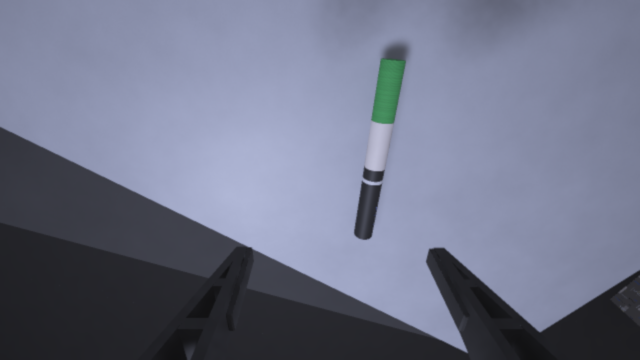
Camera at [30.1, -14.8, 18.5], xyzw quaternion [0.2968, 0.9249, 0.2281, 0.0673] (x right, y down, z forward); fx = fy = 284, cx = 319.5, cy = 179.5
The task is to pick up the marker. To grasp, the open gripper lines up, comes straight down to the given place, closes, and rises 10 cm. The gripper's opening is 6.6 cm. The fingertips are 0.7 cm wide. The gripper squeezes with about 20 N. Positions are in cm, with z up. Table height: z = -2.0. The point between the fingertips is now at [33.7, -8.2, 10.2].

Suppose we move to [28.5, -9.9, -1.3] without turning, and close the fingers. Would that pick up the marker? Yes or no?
Yes

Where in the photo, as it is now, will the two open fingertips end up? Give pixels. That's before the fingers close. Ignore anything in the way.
[329, 82] and [428, 84]

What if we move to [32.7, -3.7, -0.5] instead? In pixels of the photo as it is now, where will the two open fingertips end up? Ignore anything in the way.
[331, 187] and [417, 187]

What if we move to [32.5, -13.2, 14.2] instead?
[70, 201] and [442, 205]
